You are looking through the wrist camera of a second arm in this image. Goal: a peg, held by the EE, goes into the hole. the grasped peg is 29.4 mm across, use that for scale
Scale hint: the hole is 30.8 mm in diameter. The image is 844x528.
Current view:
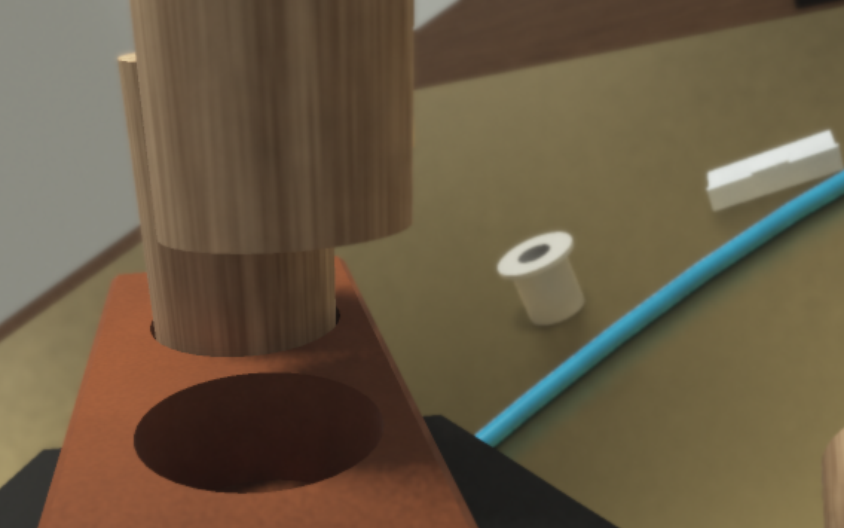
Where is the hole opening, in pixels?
(257, 425)
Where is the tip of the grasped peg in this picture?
(283, 227)
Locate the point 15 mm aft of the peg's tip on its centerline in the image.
(276, 86)
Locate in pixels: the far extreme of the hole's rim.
(256, 372)
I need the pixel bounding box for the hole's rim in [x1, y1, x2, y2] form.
[133, 372, 383, 493]
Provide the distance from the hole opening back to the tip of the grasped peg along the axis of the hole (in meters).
0.0228
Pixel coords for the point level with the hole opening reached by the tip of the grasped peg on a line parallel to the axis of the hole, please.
(293, 403)
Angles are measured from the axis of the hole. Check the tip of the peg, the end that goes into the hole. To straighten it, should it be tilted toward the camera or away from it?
Away from it
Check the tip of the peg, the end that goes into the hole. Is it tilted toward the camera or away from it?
Toward the camera
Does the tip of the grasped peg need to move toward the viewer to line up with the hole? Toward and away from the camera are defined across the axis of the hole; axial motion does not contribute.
Yes
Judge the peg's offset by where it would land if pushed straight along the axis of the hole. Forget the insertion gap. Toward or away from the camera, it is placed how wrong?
Too far away from the camera
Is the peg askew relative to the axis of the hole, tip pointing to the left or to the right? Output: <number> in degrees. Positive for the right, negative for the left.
0
